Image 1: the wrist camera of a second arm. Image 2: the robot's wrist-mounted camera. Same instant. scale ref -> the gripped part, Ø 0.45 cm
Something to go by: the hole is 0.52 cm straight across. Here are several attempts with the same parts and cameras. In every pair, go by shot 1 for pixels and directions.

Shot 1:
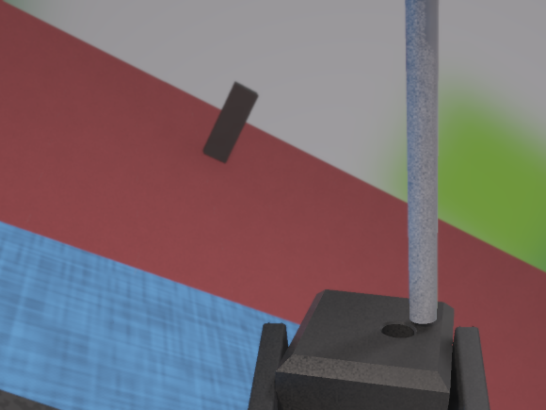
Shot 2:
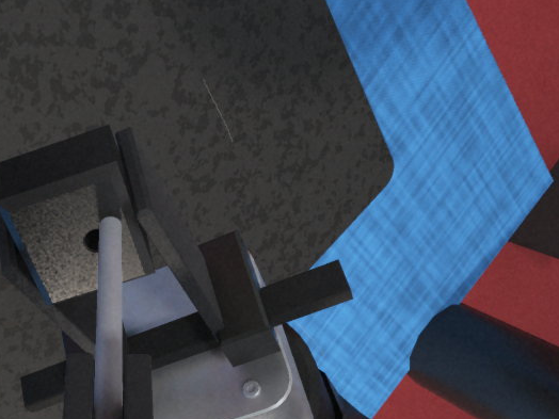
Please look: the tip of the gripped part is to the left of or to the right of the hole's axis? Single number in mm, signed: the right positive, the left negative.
3.8
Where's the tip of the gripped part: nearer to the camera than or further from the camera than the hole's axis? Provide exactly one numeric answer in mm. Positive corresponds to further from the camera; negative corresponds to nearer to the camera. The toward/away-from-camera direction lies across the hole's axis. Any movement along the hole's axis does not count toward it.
3.0
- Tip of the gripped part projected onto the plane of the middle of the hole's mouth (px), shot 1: (422, 323)

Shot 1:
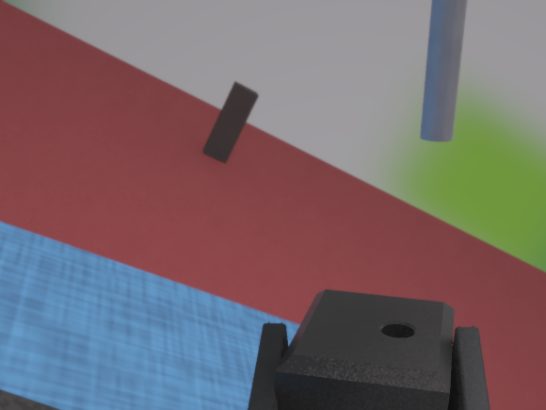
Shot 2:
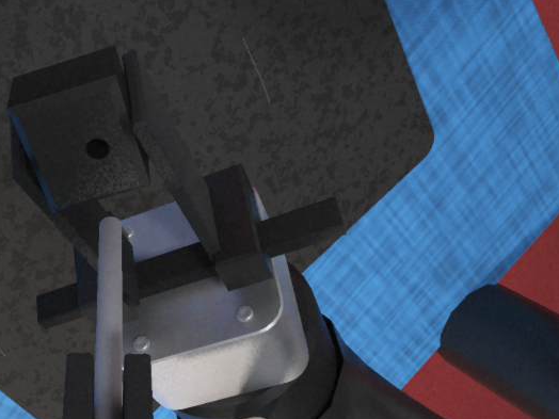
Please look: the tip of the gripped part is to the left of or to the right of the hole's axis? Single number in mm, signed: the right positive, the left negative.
2.9
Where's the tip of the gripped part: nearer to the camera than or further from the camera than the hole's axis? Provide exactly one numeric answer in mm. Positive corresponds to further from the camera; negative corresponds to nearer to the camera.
-0.7
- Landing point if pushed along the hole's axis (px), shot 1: (416, 333)

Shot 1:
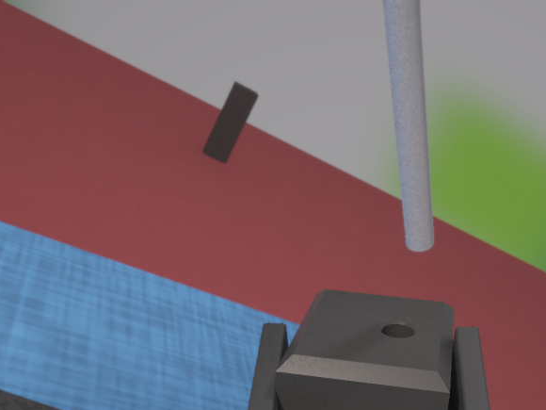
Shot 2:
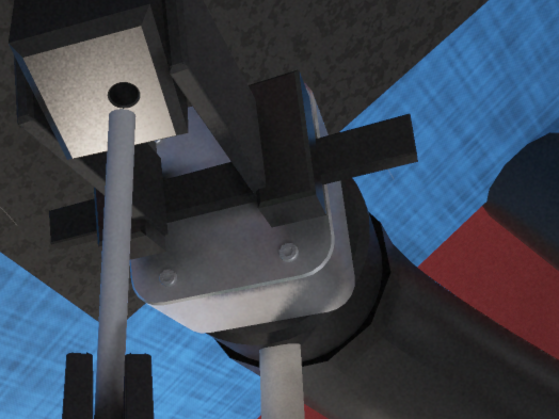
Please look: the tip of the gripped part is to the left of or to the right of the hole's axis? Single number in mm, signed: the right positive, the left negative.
2.2
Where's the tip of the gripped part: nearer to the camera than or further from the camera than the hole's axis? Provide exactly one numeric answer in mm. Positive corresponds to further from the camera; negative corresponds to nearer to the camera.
6.3
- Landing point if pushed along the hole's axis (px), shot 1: (413, 313)

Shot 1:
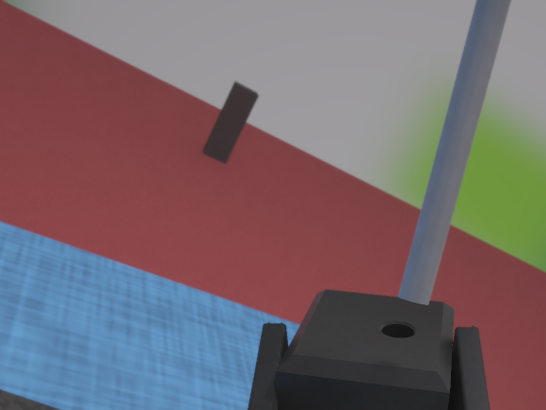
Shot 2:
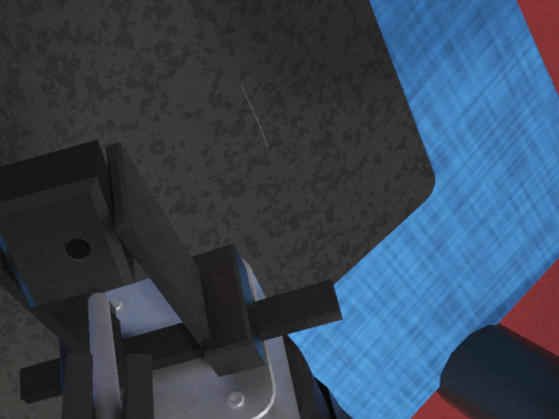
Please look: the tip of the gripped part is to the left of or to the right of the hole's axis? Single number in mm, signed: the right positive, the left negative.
1.8
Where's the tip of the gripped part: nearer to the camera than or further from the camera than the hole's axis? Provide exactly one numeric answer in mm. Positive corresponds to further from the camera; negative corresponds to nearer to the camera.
-8.3
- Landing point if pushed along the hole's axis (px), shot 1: (407, 355)

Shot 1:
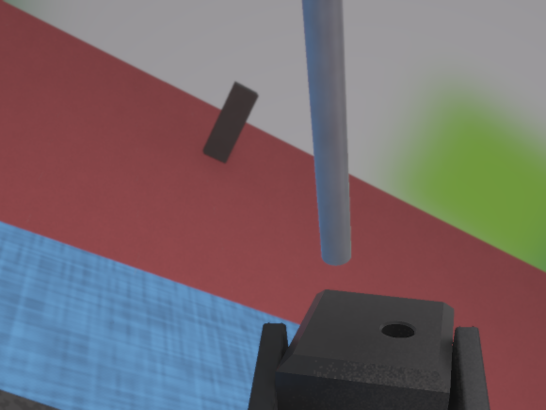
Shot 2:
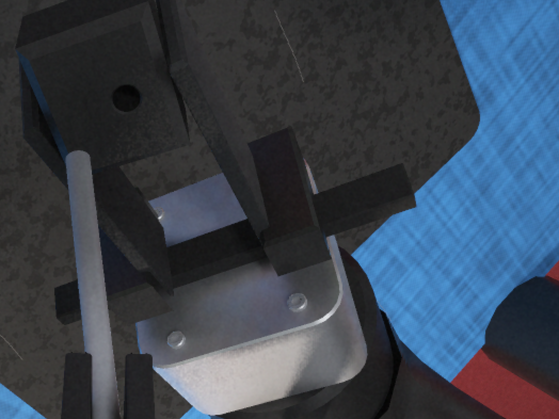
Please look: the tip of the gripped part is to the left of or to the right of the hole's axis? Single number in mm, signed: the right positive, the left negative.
-10.2
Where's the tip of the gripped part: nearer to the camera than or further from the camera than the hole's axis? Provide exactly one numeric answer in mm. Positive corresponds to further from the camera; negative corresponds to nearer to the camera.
-1.0
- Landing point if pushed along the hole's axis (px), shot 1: (333, 328)

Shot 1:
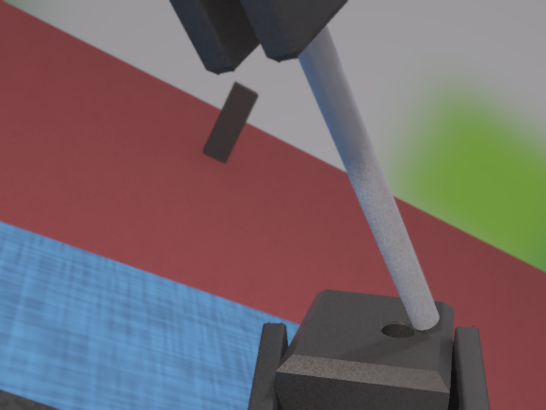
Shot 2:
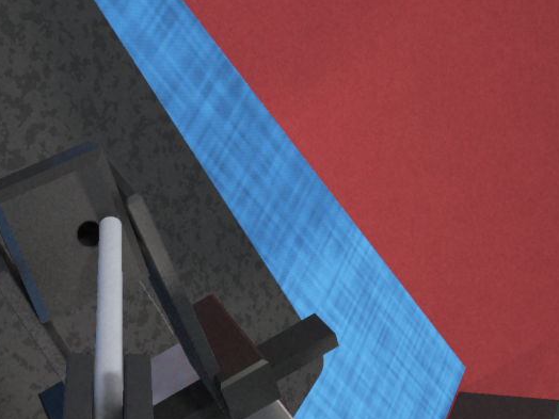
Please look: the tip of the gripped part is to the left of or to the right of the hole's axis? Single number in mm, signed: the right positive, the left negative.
4.2
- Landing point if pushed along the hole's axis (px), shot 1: (424, 331)
